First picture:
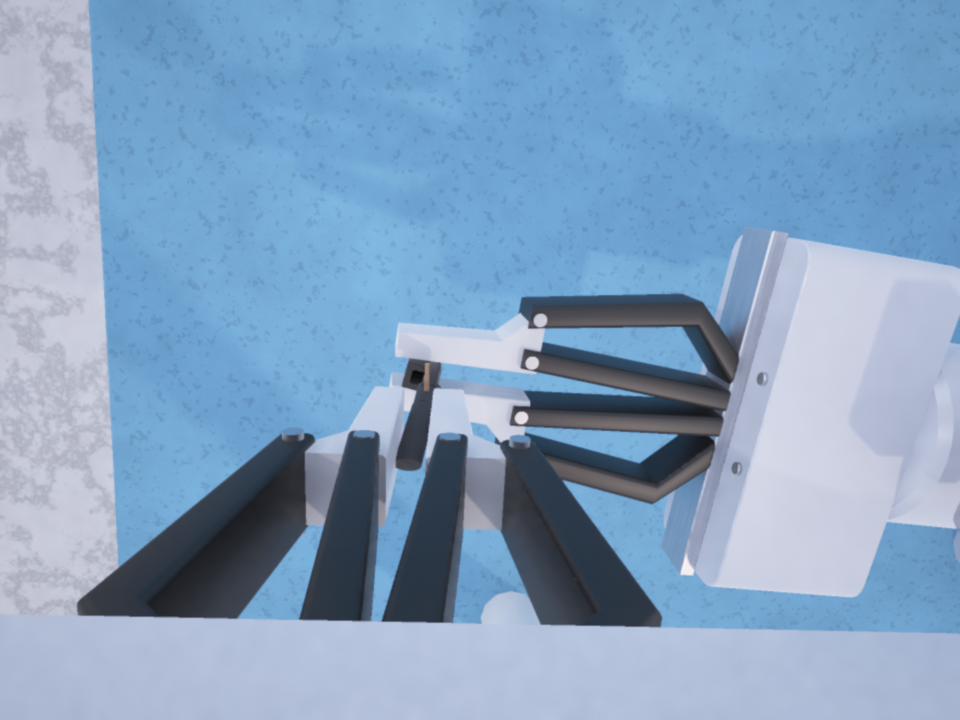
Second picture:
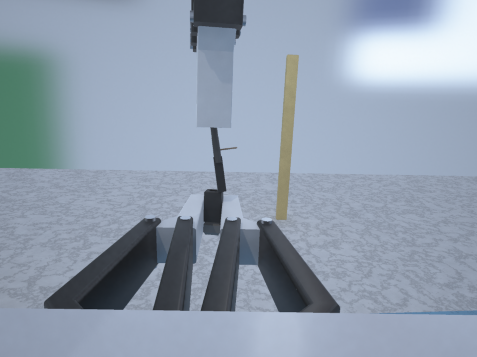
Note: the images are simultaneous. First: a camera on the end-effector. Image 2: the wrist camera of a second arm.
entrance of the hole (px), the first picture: (418,377)
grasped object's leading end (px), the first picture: (434,367)
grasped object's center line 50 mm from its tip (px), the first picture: (413,443)
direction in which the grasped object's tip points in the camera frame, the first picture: [0.05, -0.38, 0.92]
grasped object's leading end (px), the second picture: (222,191)
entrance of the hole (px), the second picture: (213,190)
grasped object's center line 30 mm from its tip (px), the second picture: (214,134)
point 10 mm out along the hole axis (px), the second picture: (214,172)
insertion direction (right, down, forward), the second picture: [-0.04, 0.99, 0.15]
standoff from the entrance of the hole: 0.6 mm
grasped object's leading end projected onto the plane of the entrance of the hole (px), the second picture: (222,192)
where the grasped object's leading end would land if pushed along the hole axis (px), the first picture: (434,367)
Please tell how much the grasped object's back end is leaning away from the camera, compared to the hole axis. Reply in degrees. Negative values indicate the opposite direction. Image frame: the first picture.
9
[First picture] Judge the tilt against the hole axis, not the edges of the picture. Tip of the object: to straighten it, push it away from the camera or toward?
Away
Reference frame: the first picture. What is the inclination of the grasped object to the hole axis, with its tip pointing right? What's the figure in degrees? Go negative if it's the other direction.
3
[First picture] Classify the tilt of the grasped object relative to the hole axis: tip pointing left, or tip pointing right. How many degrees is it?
right, 3°
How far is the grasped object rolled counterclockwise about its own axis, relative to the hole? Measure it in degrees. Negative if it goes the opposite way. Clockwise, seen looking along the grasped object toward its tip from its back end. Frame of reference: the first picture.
14
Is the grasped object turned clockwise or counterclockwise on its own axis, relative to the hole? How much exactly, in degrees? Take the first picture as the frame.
counterclockwise, 14°
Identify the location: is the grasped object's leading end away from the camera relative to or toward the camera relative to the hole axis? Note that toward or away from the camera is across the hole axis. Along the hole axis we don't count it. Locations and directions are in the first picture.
toward
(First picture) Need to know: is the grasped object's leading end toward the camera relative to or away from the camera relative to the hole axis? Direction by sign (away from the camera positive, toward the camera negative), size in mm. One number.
-4.6
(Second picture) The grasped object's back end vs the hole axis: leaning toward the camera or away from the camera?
away
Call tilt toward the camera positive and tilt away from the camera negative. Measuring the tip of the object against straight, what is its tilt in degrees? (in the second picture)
+4°
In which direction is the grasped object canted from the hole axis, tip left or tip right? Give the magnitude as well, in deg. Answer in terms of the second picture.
right, 9°
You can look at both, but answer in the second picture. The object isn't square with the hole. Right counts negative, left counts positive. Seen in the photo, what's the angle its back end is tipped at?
9°
